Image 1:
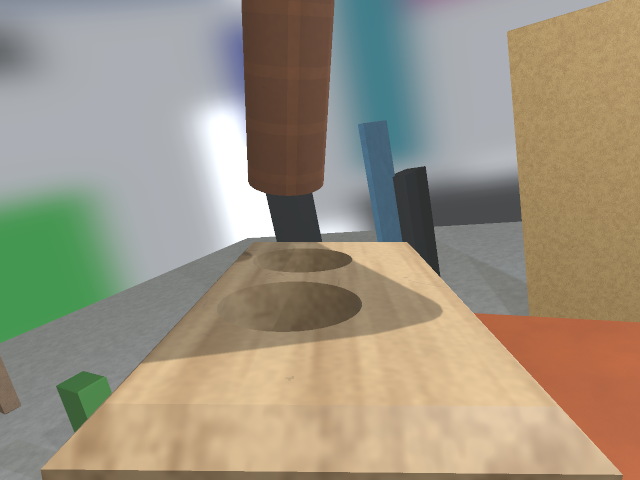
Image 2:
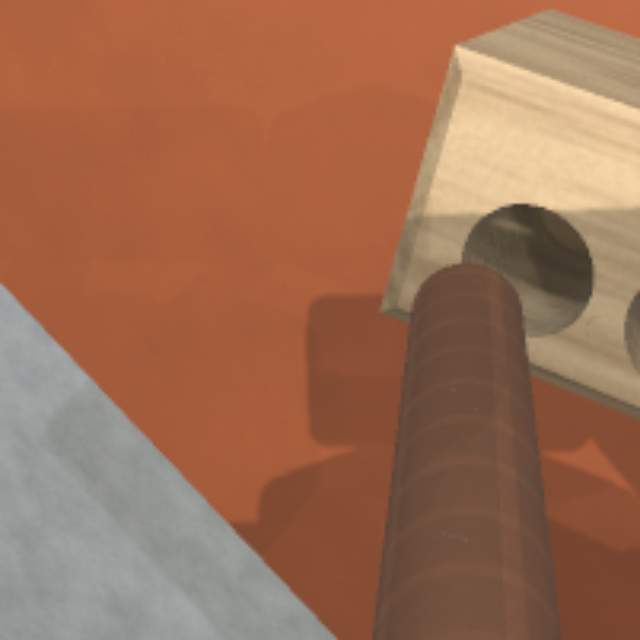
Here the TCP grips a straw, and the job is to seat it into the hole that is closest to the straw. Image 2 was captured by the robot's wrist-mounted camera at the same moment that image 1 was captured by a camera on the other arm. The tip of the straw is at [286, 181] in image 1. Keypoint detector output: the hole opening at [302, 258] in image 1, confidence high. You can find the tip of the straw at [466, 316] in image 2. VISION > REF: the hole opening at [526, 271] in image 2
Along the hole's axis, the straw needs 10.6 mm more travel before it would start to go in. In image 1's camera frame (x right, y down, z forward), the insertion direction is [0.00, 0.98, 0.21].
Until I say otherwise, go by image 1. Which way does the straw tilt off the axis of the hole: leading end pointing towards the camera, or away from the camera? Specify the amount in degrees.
Away, 18.0°
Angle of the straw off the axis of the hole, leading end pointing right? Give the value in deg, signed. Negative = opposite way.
-2.2
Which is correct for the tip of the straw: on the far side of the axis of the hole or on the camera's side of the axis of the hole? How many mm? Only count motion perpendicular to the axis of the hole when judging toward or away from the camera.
Far side, 2 mm
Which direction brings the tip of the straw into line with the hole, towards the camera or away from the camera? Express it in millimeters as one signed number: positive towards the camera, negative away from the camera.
+2
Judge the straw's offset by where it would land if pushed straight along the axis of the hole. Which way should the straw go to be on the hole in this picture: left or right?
right
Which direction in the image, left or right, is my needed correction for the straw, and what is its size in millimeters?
Right, 2 mm
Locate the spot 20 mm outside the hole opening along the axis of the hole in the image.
[300, 107]
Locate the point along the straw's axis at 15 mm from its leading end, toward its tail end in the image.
[287, 62]
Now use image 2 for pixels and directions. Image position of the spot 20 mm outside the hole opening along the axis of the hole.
[464, 337]
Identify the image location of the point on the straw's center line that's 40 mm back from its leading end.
[466, 541]
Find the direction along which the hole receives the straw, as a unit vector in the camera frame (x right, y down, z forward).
[0.33, -0.16, 0.93]
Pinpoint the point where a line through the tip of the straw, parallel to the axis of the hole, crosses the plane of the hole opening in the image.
[499, 283]
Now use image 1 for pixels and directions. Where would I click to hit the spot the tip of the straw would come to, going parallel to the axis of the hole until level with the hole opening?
[287, 255]
